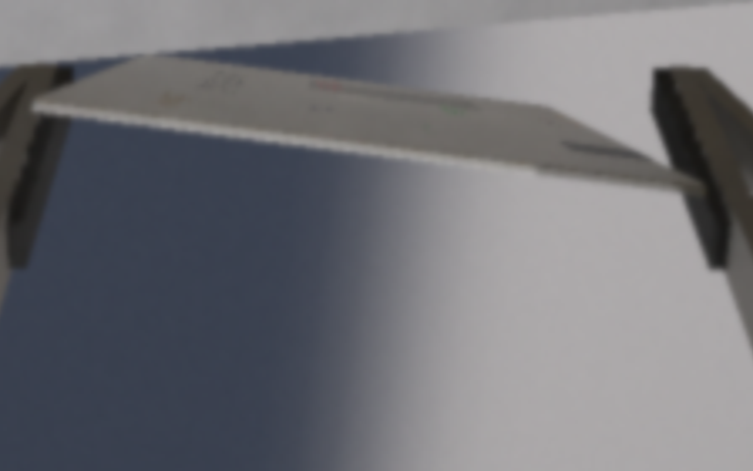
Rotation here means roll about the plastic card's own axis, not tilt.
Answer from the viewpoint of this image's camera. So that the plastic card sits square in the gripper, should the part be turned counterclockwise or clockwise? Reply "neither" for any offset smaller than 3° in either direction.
counterclockwise
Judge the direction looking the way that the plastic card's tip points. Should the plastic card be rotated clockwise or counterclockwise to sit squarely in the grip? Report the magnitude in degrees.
7.1° counterclockwise
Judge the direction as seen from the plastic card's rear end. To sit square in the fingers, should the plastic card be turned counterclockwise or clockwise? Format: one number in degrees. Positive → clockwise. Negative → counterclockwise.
-7.1
